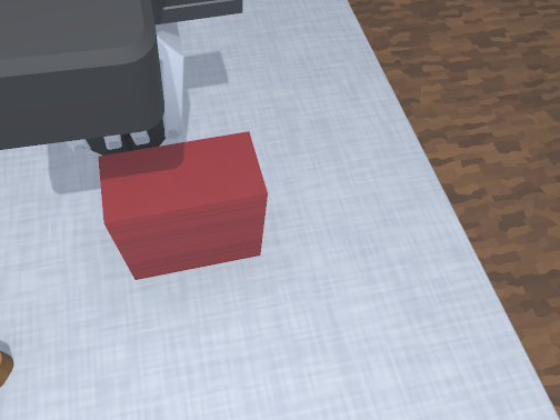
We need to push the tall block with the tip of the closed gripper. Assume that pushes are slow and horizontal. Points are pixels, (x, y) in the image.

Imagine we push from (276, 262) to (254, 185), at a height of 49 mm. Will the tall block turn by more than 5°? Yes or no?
Yes
